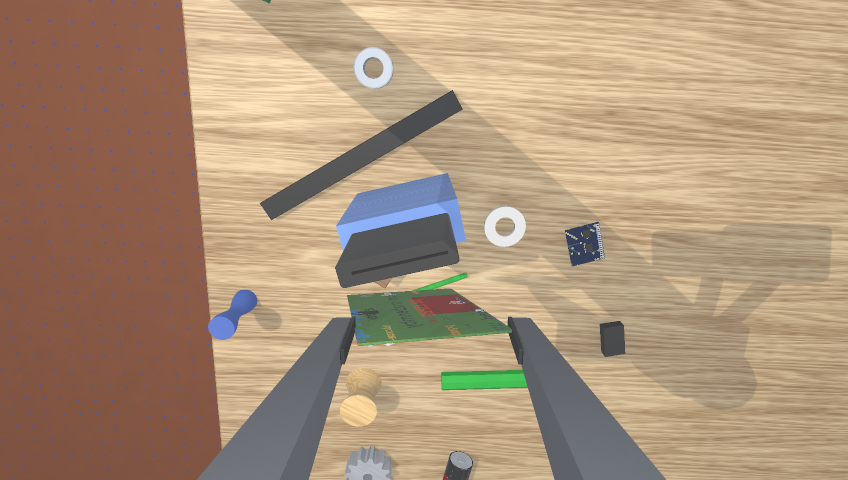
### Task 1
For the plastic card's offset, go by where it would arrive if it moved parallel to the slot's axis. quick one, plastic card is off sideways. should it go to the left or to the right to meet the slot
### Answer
to the left
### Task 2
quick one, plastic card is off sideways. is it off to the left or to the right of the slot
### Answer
to the right
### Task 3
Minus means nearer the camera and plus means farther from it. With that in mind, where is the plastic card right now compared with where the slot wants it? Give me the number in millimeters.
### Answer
+9 mm
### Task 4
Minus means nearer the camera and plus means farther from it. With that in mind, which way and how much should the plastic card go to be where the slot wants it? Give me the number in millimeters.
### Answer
-9 mm
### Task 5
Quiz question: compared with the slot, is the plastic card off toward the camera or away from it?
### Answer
Away from it
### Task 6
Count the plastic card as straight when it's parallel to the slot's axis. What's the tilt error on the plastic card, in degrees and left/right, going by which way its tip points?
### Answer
10° left
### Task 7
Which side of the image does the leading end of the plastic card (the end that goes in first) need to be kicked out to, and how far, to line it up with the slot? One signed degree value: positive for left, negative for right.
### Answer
-10°
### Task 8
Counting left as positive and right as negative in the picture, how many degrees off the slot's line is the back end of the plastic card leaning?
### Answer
-10°
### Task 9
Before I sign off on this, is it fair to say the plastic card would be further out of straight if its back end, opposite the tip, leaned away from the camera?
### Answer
No
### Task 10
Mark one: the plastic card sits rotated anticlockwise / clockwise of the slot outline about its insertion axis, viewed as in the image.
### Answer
clockwise
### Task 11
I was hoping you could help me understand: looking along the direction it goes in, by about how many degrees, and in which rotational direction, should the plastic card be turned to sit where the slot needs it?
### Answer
13° counterclockwise
